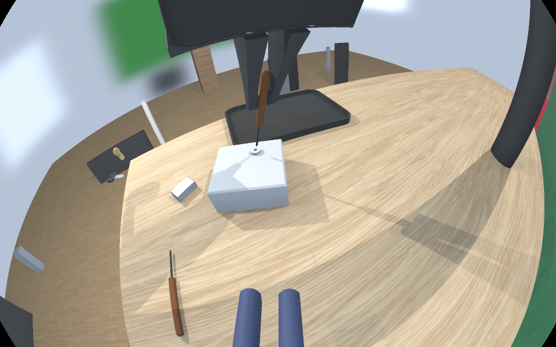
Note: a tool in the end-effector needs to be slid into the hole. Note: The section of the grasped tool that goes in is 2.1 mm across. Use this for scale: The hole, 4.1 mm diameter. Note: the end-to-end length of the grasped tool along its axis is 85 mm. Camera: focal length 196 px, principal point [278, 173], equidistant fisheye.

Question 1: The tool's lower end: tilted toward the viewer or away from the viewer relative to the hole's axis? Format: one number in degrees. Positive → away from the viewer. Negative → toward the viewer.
16
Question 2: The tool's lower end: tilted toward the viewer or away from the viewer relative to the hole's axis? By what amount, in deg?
16° away
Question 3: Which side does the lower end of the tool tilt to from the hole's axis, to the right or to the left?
Left
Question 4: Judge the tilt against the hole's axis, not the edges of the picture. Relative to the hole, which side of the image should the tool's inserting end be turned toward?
Right
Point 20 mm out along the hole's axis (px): [251, 133]
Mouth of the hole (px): [255, 149]
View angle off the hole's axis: 54°
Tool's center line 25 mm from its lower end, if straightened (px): [251, 125]
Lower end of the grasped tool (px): [256, 146]
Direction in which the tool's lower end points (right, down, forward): [-0.16, 0.53, 0.83]
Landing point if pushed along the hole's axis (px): [257, 151]
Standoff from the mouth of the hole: 7.0 mm
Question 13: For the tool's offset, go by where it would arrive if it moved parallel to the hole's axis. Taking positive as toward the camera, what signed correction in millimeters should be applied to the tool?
-4.9 mm
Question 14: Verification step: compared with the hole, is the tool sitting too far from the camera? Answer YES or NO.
NO
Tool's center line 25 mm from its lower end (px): [258, 129]
